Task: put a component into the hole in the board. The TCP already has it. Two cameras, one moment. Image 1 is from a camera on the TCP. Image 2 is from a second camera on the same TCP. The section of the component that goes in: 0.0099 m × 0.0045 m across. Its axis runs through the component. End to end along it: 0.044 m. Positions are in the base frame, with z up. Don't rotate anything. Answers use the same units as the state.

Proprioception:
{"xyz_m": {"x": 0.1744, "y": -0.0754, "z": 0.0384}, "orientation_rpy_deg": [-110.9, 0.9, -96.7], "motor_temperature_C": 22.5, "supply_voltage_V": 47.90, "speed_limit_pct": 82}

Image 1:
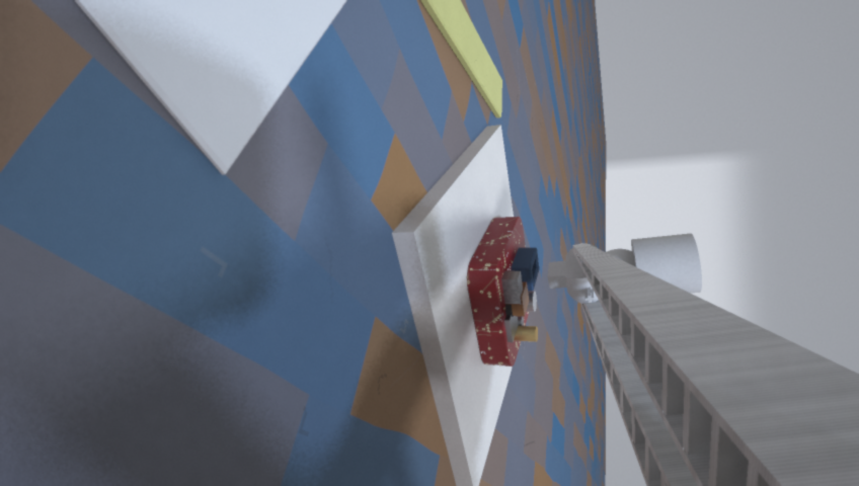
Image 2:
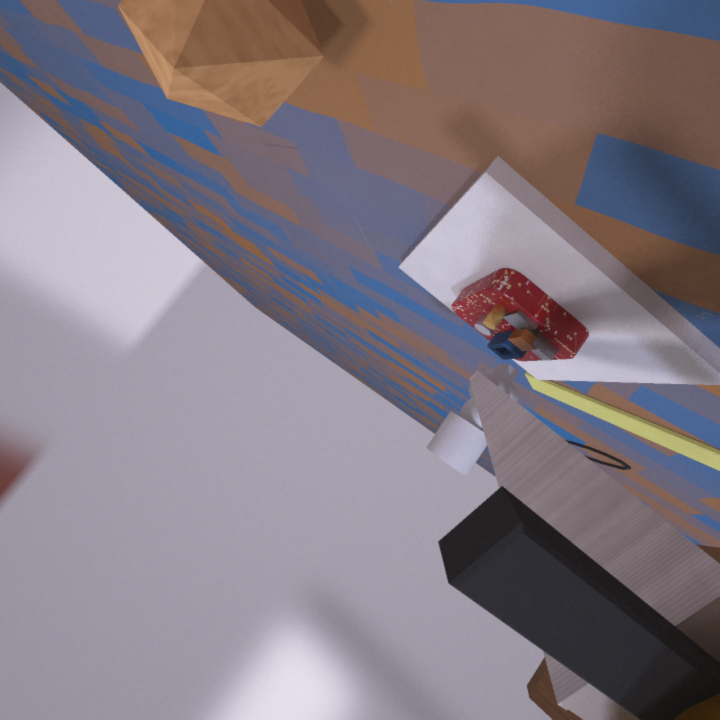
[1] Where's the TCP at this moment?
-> {"x": 0.1744, "y": -0.0754, "z": 0.0384}
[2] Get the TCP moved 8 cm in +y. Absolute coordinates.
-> {"x": 0.1744, "y": 0.0046, "z": 0.0384}
